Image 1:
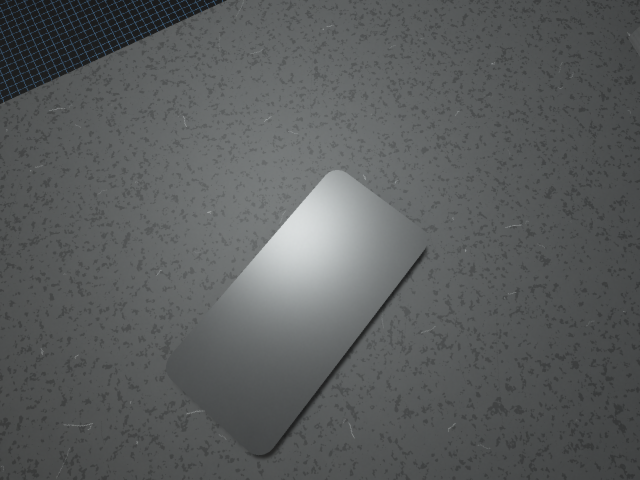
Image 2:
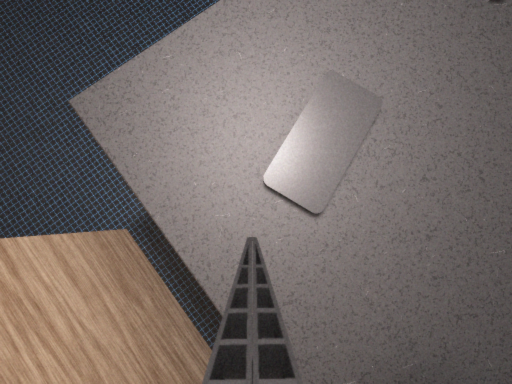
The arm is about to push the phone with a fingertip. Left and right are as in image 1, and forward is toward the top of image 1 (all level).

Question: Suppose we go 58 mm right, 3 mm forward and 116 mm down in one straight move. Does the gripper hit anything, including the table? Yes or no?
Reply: Yes
